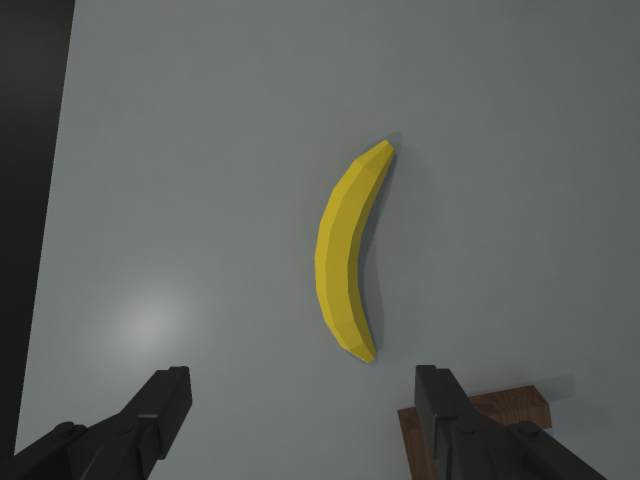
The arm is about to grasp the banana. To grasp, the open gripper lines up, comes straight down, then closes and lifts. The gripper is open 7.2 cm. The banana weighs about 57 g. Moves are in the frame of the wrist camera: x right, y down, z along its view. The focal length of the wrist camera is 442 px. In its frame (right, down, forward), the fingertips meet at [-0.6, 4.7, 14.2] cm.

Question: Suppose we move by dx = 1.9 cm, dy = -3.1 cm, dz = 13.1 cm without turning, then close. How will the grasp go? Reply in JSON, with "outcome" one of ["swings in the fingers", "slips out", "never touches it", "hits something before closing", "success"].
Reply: {"outcome": "never touches it"}

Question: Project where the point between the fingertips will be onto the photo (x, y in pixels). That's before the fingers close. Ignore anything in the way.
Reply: [341, 264]

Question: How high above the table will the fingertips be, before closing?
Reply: 2.8 cm

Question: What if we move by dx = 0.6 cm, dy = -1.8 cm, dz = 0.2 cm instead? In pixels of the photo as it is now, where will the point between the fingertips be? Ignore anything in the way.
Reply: [319, 326]

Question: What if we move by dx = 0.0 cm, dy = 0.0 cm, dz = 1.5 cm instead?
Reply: [304, 370]
